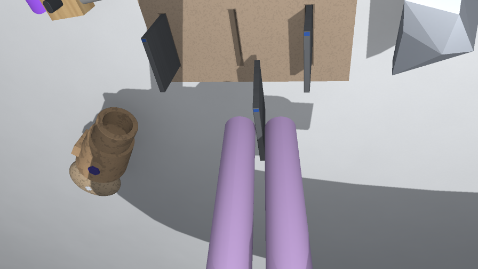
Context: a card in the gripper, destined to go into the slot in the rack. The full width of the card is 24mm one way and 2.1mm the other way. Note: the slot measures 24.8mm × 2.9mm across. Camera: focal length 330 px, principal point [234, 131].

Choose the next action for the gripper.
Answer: Tilt the card's rear end 6.8° left and 5.1° away from the camera, pivoting on its leading end. Shift the card 15.0 mm left and 12.4 mm towards the camera. Then guide it straight in.
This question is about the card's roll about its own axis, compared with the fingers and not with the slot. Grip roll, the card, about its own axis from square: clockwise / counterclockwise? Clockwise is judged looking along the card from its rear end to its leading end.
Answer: counterclockwise
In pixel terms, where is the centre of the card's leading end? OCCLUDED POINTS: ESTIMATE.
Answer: [260, 85]
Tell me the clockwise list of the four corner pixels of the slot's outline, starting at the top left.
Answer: [227, 10], [235, 9], [243, 66], [236, 66]
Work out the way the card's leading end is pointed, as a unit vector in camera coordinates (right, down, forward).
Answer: [0.06, -0.65, 0.76]
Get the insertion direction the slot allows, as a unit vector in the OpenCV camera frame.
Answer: [0.20, -0.68, 0.71]
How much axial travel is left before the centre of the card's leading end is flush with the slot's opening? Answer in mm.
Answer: 7.4 mm
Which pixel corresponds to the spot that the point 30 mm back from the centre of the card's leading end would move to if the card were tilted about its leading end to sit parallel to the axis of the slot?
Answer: [247, 135]
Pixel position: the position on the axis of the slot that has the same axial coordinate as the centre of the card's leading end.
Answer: [232, 49]
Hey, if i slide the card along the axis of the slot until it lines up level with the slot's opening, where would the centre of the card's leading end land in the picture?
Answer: [262, 75]
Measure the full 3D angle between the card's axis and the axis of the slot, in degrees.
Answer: 8.5°
